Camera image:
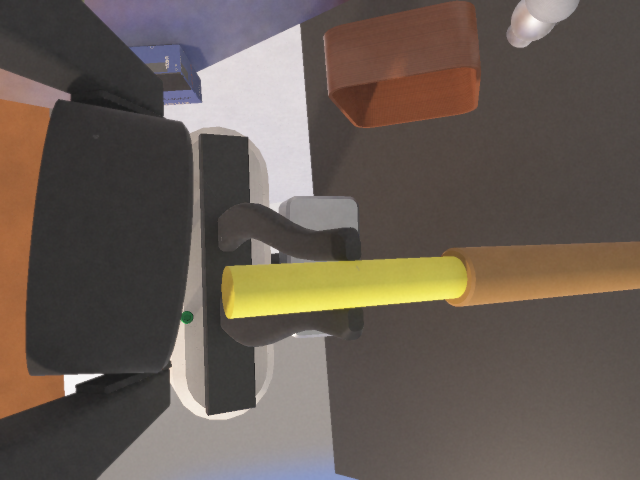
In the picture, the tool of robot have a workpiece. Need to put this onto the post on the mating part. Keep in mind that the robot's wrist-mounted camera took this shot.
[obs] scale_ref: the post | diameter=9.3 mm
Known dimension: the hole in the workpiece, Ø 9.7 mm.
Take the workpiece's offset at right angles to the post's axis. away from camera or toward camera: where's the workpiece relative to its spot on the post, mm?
toward camera, 2 mm
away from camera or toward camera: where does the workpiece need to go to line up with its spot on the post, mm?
away from camera, 2 mm
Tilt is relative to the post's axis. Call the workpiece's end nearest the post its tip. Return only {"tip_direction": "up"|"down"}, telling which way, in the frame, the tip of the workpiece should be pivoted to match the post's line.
{"tip_direction": "up"}
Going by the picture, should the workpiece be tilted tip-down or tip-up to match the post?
tip-up
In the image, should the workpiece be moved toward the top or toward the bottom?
Bottom
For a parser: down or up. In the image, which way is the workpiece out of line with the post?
up
